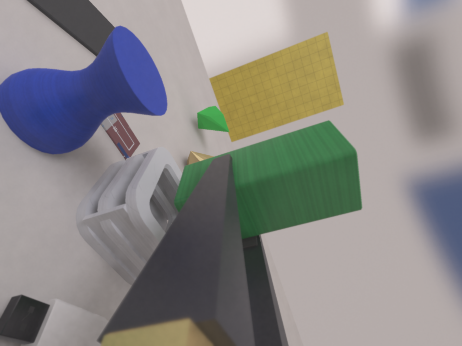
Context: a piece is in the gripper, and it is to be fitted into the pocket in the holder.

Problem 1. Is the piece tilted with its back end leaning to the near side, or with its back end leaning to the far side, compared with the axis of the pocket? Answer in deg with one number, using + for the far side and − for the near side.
+1
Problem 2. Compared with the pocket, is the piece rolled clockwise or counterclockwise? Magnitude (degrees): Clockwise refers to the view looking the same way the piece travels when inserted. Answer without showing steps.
0°
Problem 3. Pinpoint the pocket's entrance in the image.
(176, 208)
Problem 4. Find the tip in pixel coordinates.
(193, 205)
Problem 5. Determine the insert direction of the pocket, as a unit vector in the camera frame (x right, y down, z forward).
[-0.94, 0.29, 0.20]
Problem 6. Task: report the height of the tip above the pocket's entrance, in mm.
11.1
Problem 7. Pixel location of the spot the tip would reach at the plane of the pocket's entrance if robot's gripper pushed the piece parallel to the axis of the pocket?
(176, 210)
